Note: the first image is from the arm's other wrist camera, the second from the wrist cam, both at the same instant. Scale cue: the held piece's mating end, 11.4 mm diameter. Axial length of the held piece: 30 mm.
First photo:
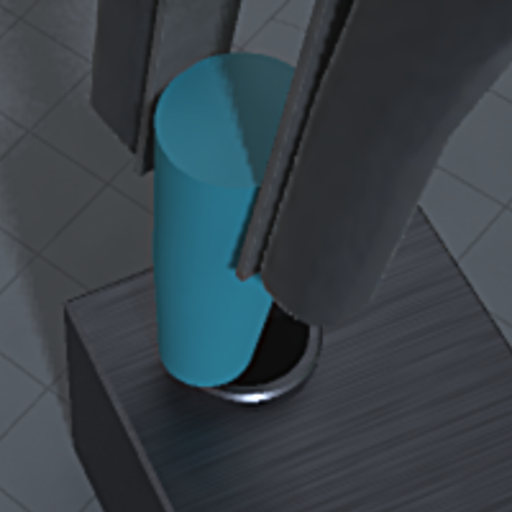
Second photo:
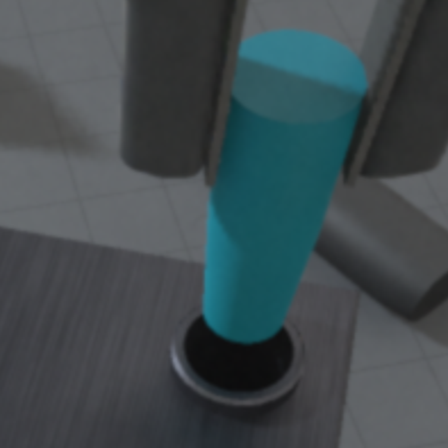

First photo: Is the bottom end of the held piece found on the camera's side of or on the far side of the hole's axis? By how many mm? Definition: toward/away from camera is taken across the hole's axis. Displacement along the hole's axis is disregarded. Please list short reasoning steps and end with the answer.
The first photo: tip at (205, 345), hole at (246, 331)
The second photo: tip at (244, 310), hole at (238, 347)
Let g be the gap along the axis, d the offset away from the first photo's camera, and s the offset to the right in the first photo
s ≈ -3.6 mm
In the first photo it looks -1.9 mm out along the axis: 0.54 g + 0.84 d + 0.02 s = -1.9
In the second photo it looks 4.2 mm out along the axis: 0.63 g - 0.43 d - 0.65 s = 4.2
Solving: g = 1.0 mm, d = -2.8 mm
Final answer: 2.8 mm to the camera's side
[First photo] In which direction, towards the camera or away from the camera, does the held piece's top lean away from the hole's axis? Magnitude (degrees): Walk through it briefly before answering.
Tip at (205, 345)
30 mm back along its center line: (238, 123)
If it were straight, that would be at (238, 122)
The difference has a component of 0.8 px towards the camera
At about 11.29 px/mm, that's 0.8 / 11.29 = 0.1 mm
Its top leans asin(0.1 / 30) = 0° that way
Final answer: 0 deg
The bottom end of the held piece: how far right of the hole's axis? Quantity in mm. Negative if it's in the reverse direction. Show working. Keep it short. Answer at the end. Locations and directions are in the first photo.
Tip at (205, 345), hole at (246, 331)
Gap along the axis ≈ 1.0 mm
Pushed straight in, it lands at (204, 350)
Its miss has a component of 37.3 px left
Scale that way ≈ 10.25 px/mm
Offset = 37.3 / 10.25 = 3.6 mm
Final answer: -3.6
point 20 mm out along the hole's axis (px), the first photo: (273, 197)
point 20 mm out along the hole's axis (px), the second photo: (268, 214)
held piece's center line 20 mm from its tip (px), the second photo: (274, 171)
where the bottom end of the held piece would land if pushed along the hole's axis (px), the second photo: (243, 316)
